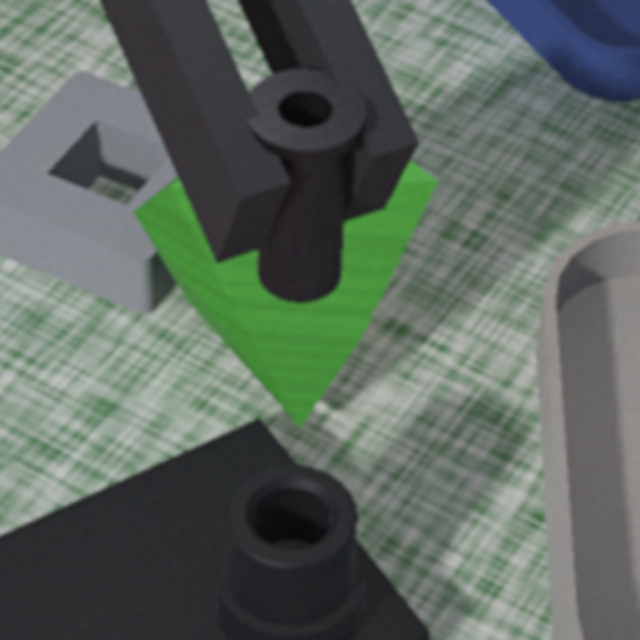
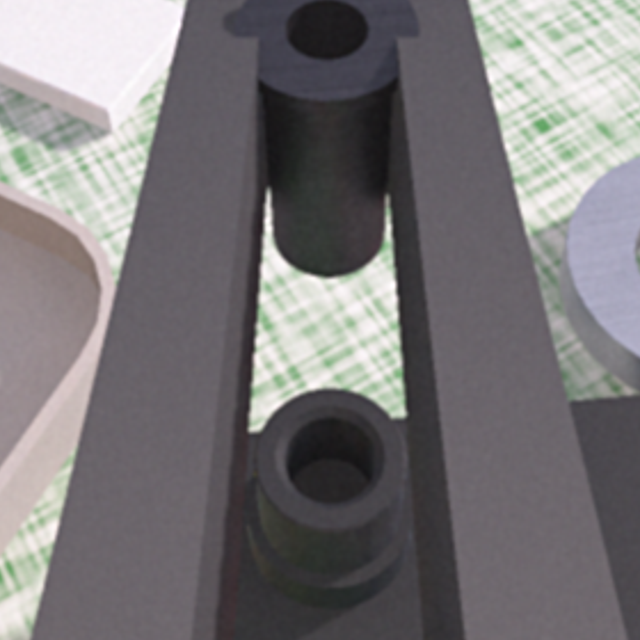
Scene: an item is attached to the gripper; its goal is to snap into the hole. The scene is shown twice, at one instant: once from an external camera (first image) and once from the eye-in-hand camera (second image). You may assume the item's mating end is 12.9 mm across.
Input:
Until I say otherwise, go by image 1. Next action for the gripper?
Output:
It's lined up and straight, so slide it straight in.
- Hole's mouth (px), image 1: (292, 513)
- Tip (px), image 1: (299, 272)
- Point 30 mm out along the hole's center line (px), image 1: (294, 398)
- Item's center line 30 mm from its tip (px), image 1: (304, 125)
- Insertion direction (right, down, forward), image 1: [-0.07, 0.67, 0.74]
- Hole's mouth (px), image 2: (330, 456)
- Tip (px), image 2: (328, 229)
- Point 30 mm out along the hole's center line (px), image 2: (330, 357)
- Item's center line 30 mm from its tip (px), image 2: (327, 52)
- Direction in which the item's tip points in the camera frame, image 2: [0.01, 0.65, 0.76]
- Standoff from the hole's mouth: 59.2 mm
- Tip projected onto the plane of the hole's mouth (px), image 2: (328, 454)
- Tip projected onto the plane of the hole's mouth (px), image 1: (293, 514)
